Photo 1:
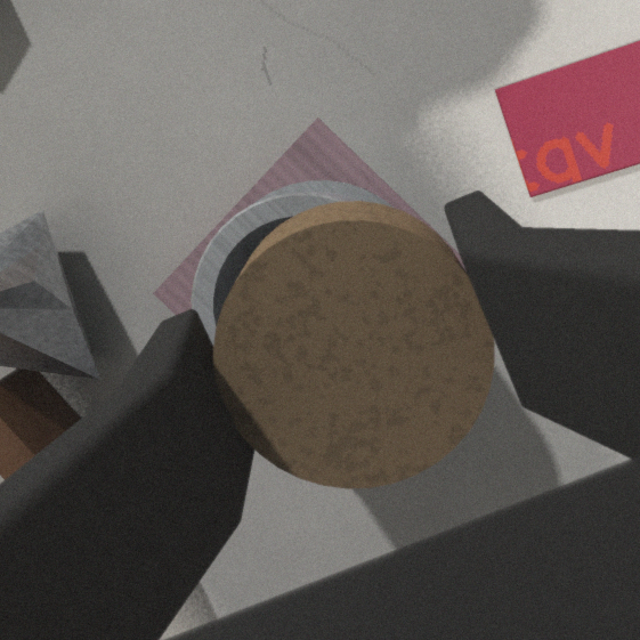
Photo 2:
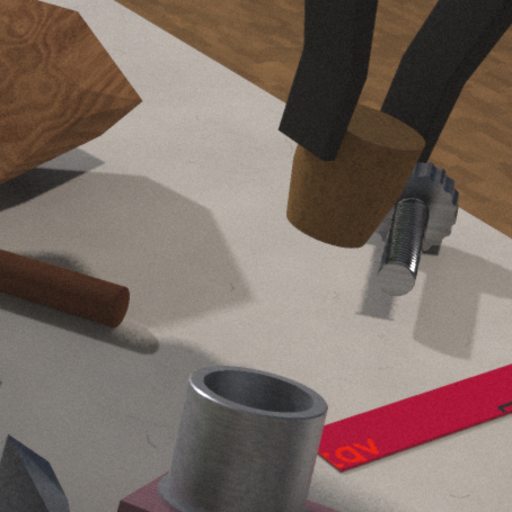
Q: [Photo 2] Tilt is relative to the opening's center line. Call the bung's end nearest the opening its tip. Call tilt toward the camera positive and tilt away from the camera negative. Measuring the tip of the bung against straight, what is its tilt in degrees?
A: -7°
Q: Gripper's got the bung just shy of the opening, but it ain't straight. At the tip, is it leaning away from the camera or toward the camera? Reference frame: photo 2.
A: Away
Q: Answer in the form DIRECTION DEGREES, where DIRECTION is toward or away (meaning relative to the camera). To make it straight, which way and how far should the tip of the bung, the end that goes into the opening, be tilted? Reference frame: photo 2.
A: toward 7
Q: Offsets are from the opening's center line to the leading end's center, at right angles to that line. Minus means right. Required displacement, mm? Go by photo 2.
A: 7.4 mm
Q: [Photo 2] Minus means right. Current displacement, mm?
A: -7.4 mm
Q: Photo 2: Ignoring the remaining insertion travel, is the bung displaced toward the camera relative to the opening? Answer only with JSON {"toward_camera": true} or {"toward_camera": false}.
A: {"toward_camera": false}
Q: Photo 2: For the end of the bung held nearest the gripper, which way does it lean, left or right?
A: right
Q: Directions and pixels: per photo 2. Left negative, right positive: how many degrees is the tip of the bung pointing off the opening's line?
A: -8°
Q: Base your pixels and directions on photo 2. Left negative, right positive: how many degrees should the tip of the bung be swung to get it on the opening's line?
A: 8°
